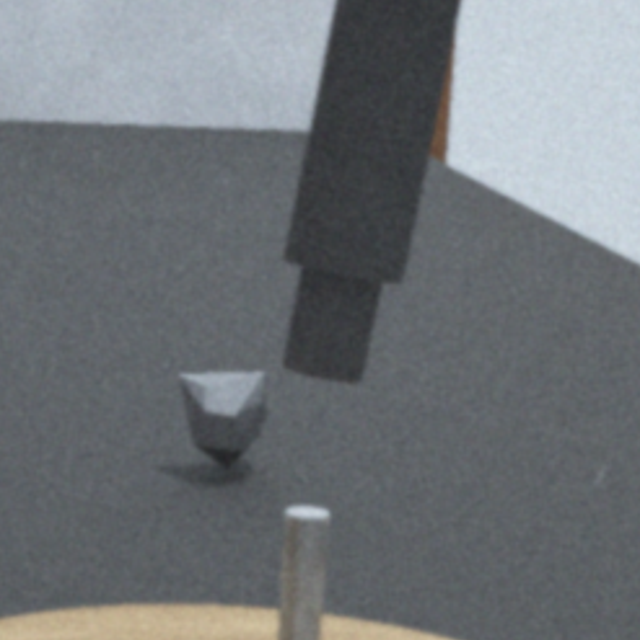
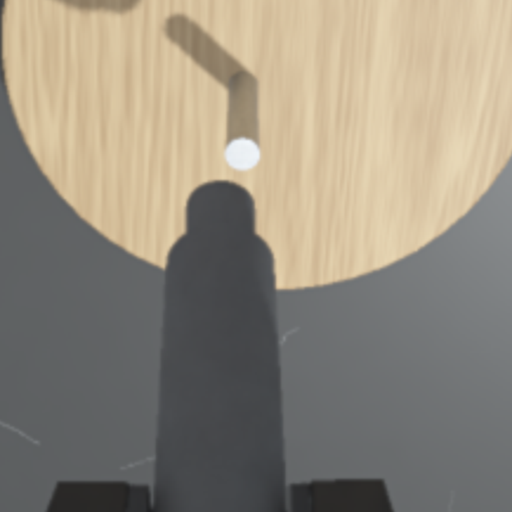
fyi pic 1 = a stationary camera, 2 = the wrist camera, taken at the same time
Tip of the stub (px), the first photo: (307, 512)
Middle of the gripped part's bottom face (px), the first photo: (321, 374)
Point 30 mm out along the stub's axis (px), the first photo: (322, 281)
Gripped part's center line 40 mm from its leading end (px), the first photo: (386, 58)
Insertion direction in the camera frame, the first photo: [-0.05, 0.98, 0.21]
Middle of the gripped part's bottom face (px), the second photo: (220, 206)
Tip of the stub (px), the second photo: (242, 154)
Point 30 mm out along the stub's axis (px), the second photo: (241, 251)
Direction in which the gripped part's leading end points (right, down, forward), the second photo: [-0.01, -0.63, 0.77]
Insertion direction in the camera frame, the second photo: [0.01, -0.50, 0.86]
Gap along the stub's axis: 18.7 mm
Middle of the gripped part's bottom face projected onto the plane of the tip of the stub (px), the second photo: (223, 150)
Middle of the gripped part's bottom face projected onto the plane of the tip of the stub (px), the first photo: (311, 518)
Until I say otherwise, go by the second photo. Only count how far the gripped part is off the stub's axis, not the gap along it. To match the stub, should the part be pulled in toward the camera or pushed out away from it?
Pushed out
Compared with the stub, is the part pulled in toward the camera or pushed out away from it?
Pulled in
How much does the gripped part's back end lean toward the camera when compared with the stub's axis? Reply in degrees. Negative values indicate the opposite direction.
-9
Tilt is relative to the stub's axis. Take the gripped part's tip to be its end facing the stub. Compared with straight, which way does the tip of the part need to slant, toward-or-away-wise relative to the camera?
Away from the camera
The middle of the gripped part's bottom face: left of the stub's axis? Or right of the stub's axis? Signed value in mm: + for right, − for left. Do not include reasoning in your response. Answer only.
-3.1
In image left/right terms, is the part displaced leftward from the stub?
Yes
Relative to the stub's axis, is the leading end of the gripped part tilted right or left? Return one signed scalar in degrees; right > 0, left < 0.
-1
